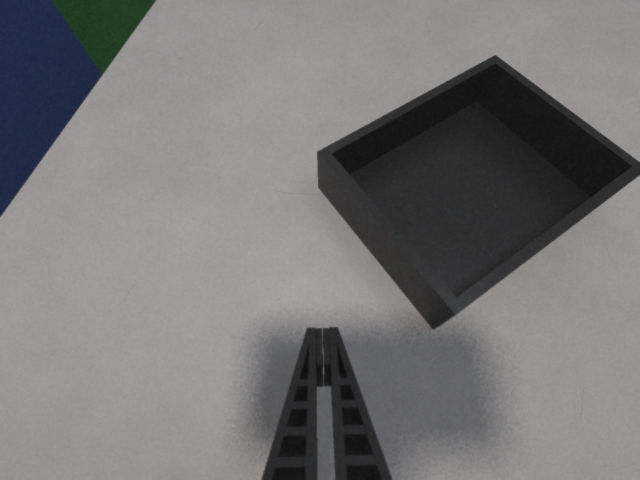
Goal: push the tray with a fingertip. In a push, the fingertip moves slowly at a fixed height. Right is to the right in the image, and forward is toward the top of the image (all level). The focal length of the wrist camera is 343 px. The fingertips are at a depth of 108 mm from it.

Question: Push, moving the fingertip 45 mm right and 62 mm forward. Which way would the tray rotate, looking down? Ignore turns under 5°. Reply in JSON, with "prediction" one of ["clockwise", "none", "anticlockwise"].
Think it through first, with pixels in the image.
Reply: The push goes from (322, 338) to (436, 176).
In the image, it goes mostly up.
The center of mass is at (463, 184). Projected to the push's height, it's at (473, 168).
The push's line passes left of the center of mass.
Pushing up, left of the center of mass, turns it clockwise.
Answer: {"prediction": "clockwise"}

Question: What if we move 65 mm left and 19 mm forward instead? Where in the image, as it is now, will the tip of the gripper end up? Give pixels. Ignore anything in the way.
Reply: (133, 282)
